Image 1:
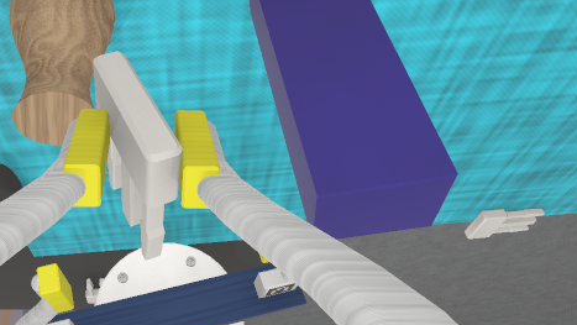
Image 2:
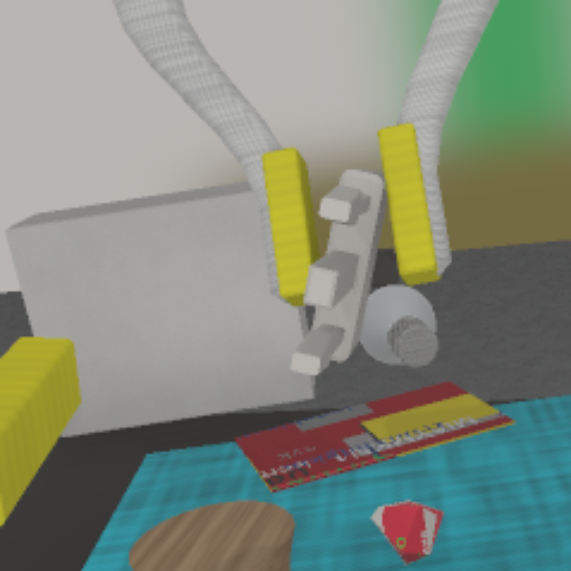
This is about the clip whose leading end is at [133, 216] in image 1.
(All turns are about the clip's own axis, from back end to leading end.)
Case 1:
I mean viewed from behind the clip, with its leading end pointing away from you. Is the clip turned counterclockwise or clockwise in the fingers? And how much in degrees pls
Counterclockwise, 23 degrees
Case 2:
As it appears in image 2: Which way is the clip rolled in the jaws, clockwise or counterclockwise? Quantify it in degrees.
Clockwise, 23 degrees
